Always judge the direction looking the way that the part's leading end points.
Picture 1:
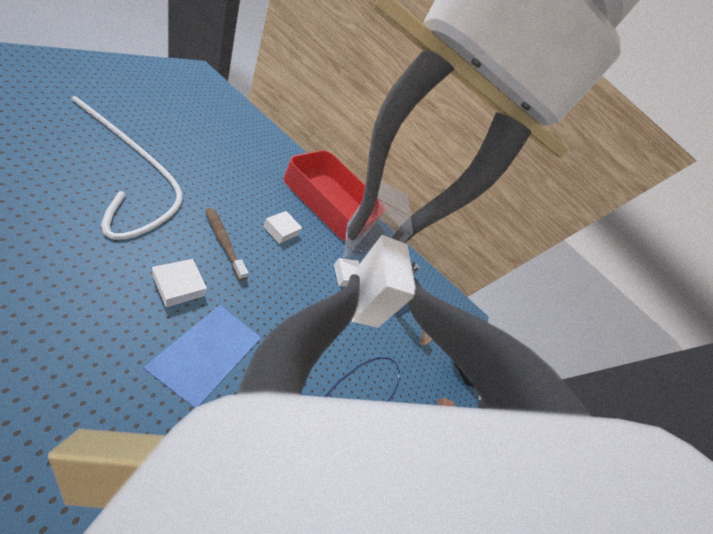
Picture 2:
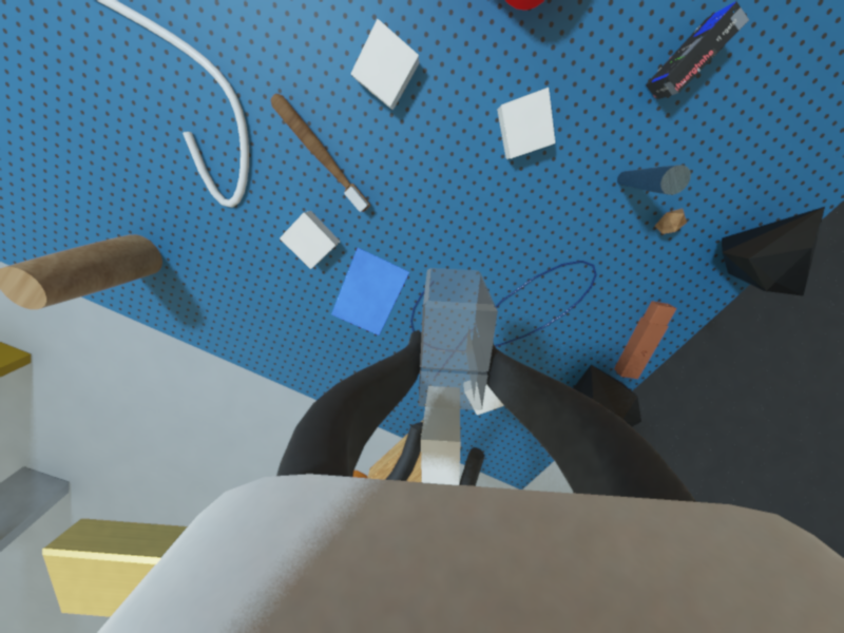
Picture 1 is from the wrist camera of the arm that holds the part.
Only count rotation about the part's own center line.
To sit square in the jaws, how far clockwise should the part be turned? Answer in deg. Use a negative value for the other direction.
-25

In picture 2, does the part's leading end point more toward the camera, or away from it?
Toward
